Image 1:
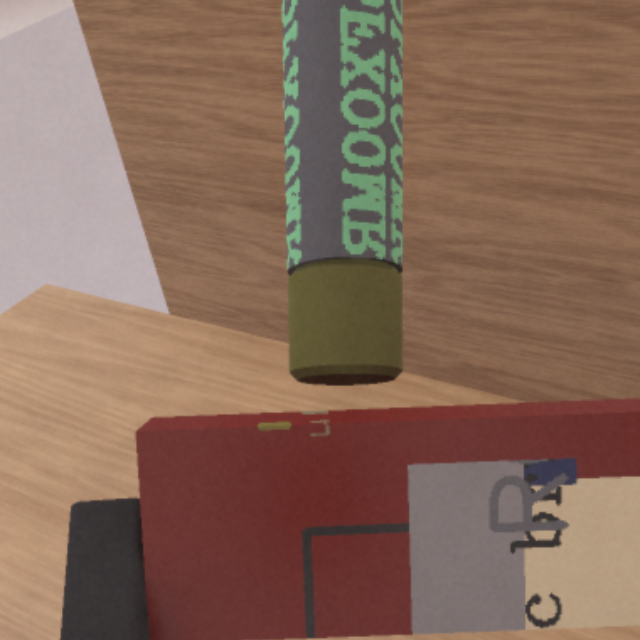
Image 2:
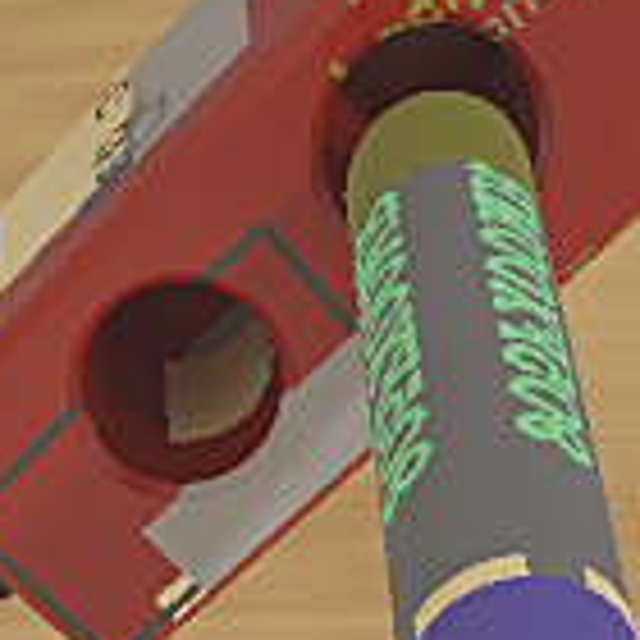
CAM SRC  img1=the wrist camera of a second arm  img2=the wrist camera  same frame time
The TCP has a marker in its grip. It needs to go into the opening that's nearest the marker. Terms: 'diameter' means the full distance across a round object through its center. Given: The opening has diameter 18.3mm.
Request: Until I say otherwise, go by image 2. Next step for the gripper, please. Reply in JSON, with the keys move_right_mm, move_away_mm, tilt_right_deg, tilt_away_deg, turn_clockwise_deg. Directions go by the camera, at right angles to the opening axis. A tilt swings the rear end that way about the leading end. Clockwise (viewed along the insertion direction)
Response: {"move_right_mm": 0.2, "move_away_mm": -0.7, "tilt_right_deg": 2, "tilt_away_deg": 0, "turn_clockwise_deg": 0}
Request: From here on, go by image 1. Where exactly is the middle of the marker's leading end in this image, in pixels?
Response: (346, 379)
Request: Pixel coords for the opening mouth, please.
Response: (344, 419)
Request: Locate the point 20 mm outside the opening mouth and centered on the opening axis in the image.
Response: (338, 263)
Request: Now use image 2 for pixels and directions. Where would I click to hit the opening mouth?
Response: (431, 151)
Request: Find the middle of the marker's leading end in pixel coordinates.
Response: (437, 187)
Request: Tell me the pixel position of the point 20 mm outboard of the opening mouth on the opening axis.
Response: (457, 259)
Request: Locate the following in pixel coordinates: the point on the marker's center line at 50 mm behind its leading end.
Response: (491, 505)
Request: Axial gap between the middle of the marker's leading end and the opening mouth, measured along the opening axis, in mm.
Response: 5.2 mm
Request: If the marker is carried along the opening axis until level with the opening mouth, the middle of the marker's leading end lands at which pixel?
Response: (431, 160)
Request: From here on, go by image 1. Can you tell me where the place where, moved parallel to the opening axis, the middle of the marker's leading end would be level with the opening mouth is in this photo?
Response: (347, 419)
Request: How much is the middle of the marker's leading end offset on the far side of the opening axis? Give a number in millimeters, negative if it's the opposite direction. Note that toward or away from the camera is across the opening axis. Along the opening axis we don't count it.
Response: 0.5
